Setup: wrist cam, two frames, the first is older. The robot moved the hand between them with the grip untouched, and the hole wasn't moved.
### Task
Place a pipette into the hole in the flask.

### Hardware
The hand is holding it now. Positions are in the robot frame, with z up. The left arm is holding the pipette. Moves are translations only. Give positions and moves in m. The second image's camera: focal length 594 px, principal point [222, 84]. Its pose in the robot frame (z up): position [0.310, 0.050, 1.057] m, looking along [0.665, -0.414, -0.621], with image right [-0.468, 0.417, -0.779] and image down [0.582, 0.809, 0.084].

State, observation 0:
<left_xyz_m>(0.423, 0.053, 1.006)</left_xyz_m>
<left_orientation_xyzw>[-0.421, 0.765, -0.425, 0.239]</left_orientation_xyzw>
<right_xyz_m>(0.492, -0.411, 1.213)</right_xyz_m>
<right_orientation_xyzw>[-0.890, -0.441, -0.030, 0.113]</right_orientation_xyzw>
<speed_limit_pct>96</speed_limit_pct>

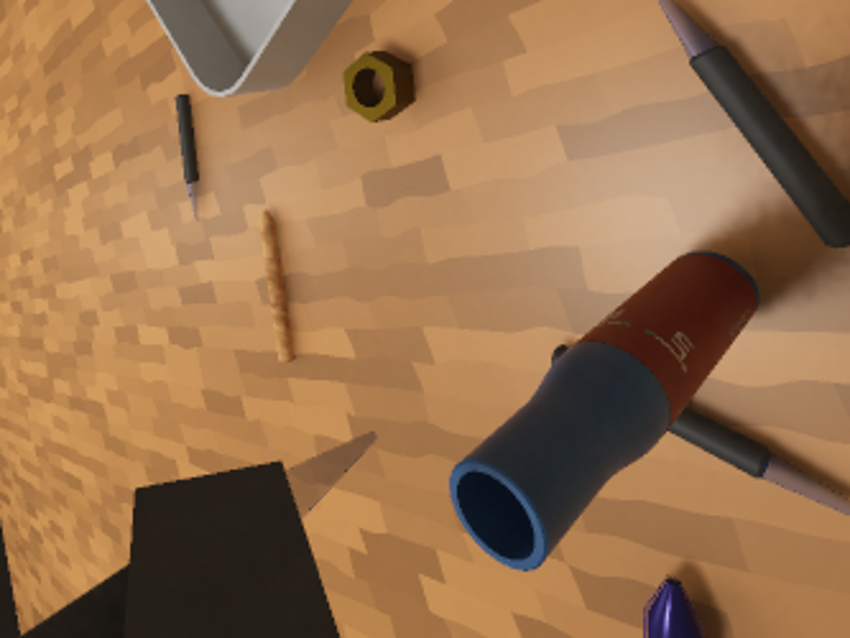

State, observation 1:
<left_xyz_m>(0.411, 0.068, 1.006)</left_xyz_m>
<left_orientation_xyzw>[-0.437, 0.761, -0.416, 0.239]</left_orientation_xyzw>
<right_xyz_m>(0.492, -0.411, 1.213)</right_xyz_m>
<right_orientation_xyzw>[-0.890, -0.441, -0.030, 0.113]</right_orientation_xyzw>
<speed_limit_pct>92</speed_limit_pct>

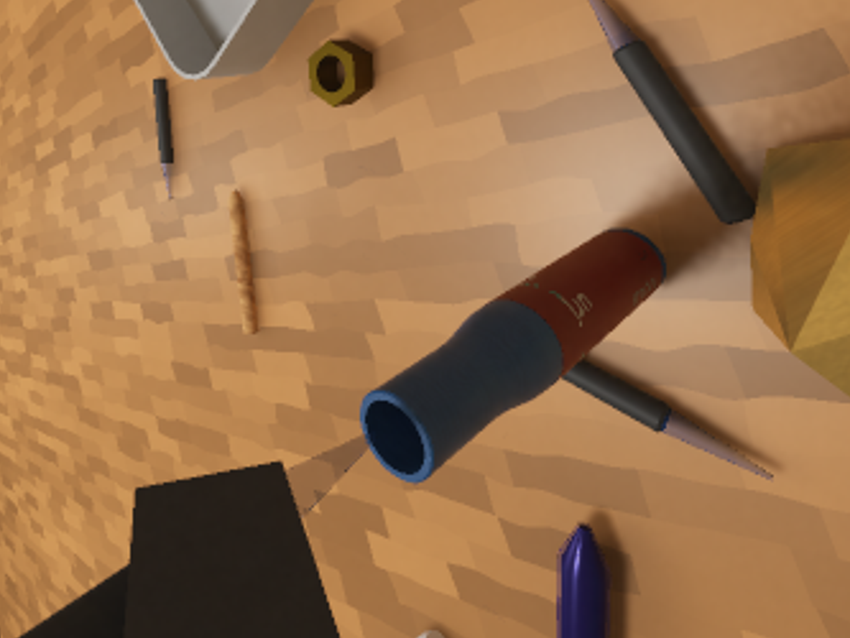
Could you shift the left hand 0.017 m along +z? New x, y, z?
(0.411, 0.068, 1.023)
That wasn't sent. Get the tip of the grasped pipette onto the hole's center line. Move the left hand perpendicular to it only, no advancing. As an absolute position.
(0.411, 0.070, 1.006)
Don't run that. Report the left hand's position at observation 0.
(0.423, 0.053, 1.006)
